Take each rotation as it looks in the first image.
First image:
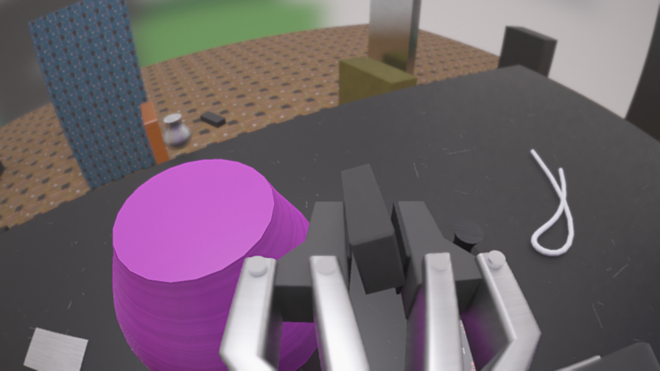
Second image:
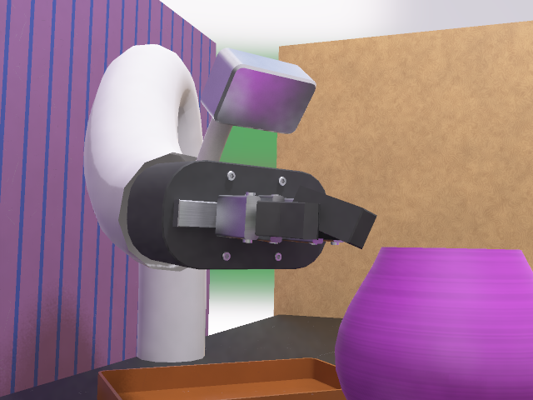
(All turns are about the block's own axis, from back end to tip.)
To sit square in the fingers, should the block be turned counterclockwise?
no
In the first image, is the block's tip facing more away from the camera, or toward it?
away
